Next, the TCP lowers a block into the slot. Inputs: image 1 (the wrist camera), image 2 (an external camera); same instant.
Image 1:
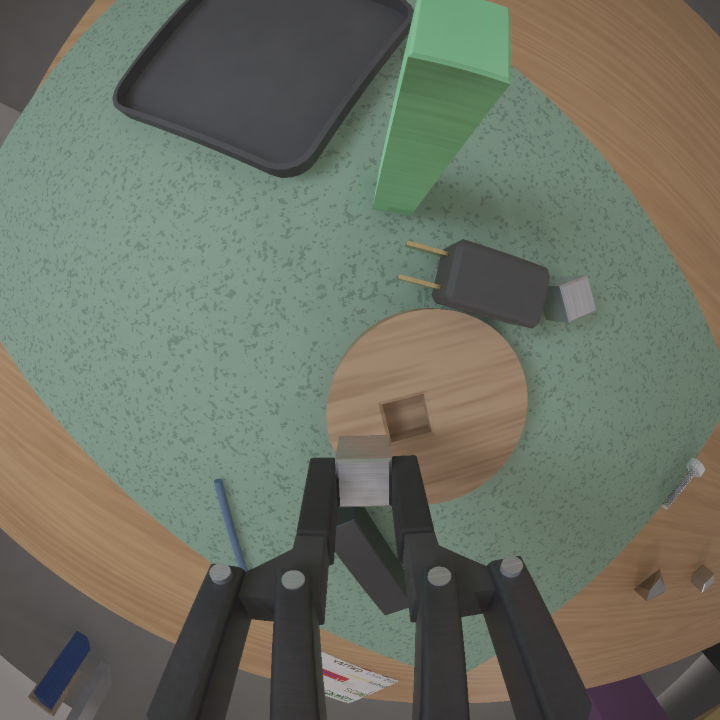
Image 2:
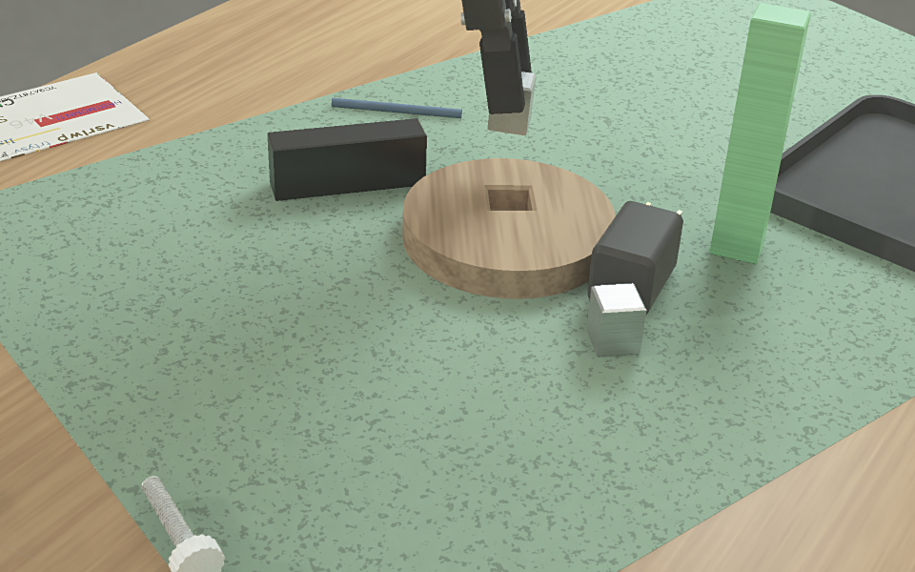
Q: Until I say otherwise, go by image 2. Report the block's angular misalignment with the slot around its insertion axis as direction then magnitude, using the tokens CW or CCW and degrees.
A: CW 13
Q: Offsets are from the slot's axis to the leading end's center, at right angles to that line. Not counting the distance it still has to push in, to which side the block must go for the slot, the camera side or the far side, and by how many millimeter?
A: To the camera side, 18.4 mm.
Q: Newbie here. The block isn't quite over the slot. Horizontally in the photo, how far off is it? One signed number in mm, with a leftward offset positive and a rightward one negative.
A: +2.3 mm
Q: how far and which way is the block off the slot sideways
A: 2.3 mm left
